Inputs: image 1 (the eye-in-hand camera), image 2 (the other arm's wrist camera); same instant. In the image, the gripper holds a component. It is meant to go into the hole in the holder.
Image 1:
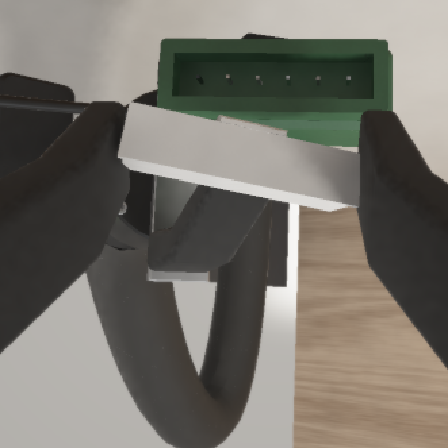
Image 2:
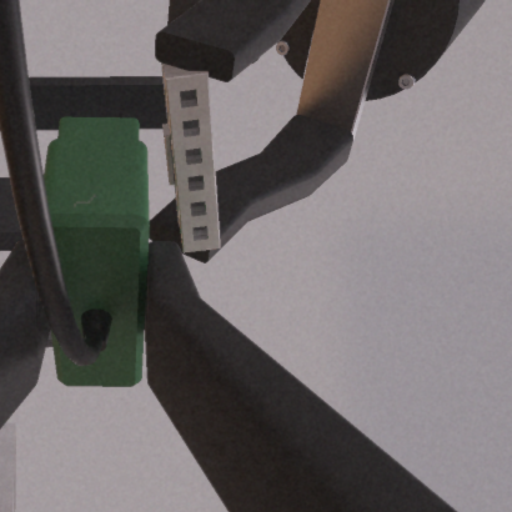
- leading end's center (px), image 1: [233, 168]
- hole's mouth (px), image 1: [272, 75]
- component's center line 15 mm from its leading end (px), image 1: [247, 155]
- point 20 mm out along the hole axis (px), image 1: [262, 41]
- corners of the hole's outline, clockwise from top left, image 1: [174, 52], [373, 53], [373, 98], [171, 96]
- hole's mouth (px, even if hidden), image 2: [101, 209]
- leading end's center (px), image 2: [195, 170]
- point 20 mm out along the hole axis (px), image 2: [104, 151]
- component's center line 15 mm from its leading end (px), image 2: [189, 146]
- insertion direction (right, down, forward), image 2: [0.00, 0.76, -0.65]
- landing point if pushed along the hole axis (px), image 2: [196, 188]
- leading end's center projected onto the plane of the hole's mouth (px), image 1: [237, 172]

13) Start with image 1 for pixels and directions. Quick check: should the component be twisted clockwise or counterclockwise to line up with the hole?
counterclockwise

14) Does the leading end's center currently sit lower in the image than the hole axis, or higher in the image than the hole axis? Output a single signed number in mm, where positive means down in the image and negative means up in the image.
19.4

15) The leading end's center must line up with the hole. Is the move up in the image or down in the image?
up

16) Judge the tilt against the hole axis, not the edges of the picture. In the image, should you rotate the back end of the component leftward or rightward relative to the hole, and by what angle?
Leftward, 17°

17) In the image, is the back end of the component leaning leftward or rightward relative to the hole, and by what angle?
Rightward, 17°

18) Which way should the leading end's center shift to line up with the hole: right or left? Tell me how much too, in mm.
right, 6.7 mm

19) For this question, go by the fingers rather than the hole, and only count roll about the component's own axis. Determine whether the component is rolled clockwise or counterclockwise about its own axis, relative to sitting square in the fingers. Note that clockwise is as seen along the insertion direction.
clockwise

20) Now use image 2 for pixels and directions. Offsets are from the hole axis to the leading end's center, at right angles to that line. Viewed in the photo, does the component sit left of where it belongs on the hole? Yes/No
No

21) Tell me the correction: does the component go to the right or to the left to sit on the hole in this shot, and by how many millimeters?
To the left, 19.9 millimeters
